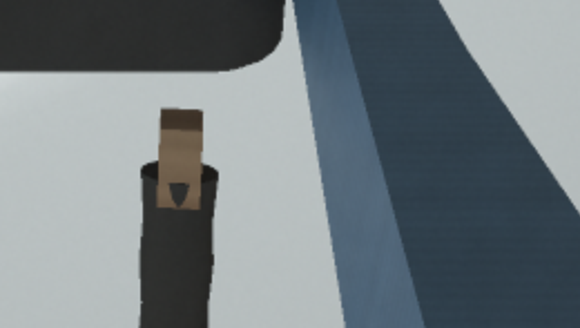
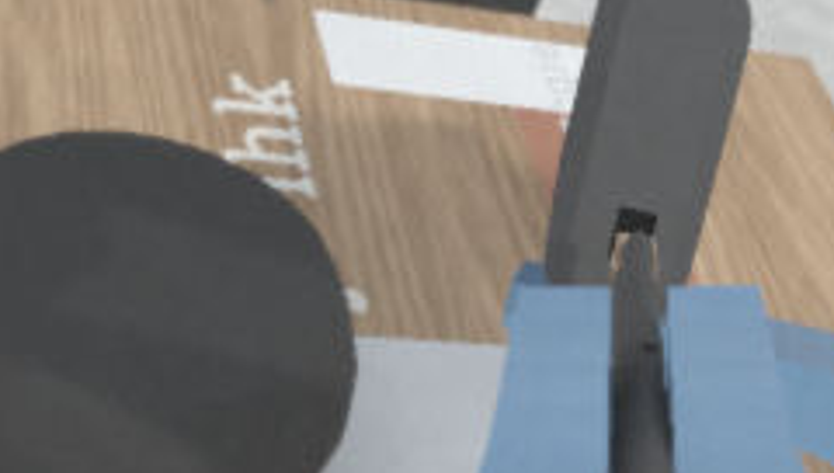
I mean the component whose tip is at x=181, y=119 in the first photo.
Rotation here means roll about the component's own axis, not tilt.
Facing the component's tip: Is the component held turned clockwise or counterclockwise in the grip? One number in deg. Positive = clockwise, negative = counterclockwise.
-10
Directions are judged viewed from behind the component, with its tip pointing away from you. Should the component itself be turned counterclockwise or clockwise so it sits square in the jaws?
Counterclockwise
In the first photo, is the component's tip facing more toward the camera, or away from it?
Toward
